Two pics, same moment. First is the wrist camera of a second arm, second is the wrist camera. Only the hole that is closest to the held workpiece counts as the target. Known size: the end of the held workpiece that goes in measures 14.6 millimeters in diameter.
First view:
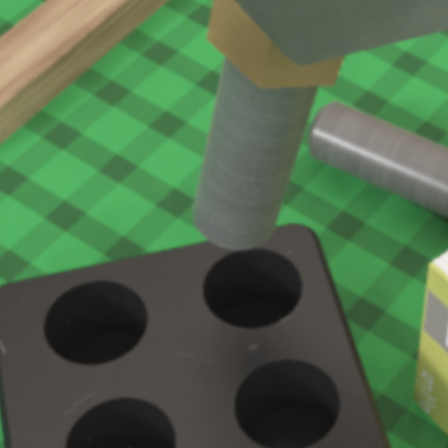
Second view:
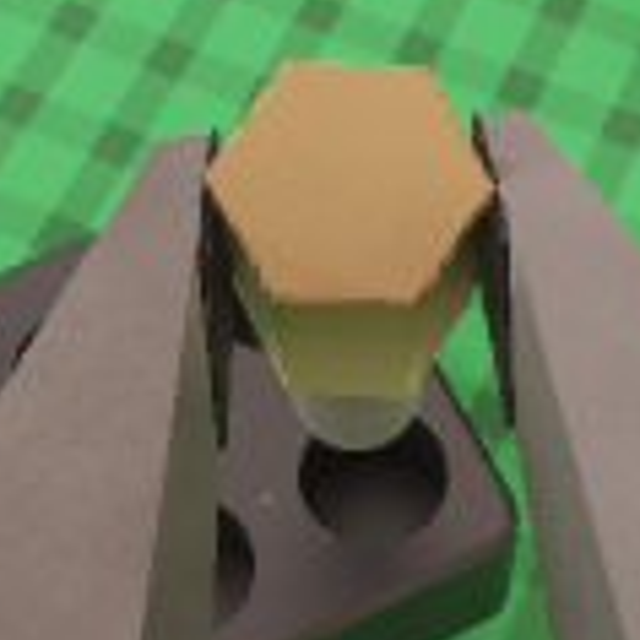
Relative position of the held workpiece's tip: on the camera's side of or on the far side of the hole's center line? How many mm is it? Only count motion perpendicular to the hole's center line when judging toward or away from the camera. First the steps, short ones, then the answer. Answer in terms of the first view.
The first view: lower end at (232, 222), hole at (252, 287)
The second view: lower end at (356, 390), hole at (373, 474)
Let g be the gap along the axis, d the offset away from the first view's camera, and s the offset to the right in the first view
s ≈ -2.4 mm
In the first view it looks 11.6 mm out along the axis: 0.58 g + 0.81 d + 0.01 s = 11.6
In the second view it looks -1.4 mm across the axis (right is positive): 0.96 d + 0.26 s = -1.4
Solving: g = 21.2 mm, d = -0.8 mm
Answer: camera's side, 0.8 mm
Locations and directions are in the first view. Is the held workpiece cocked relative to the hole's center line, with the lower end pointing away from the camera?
yes
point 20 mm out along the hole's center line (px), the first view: (246, 221)
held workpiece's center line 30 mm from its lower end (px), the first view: (262, 108)
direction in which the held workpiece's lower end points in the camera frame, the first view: [-0.28, 0.54, 0.79]
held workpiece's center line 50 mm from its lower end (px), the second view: (353, 280)
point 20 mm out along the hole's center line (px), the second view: (370, 410)
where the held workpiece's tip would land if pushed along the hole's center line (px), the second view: (361, 459)
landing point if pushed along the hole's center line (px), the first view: (240, 292)
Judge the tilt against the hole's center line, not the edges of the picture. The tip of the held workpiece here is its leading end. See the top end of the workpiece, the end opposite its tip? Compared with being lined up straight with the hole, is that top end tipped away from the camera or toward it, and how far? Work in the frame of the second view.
Toward the camera, 13 degrees.
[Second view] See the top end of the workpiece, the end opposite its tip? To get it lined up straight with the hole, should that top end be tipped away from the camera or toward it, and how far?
Away from the camera, 13 degrees.
